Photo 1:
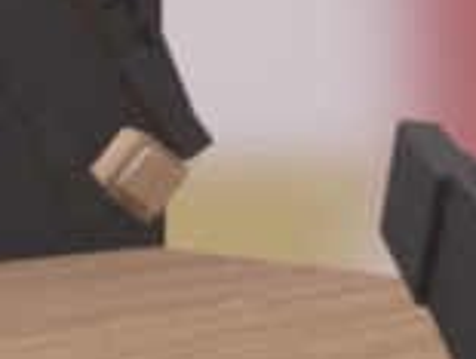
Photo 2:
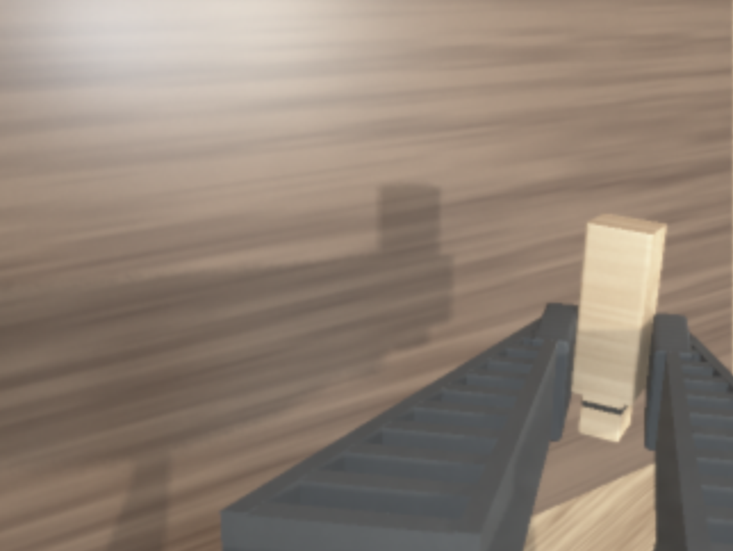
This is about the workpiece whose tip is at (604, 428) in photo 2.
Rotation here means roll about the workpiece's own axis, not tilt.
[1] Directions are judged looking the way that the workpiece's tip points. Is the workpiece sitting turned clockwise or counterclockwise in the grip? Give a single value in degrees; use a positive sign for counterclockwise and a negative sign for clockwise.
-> -15
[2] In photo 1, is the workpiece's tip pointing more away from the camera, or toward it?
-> Toward
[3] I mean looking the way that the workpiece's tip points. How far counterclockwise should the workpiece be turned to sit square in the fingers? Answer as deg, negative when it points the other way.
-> +15
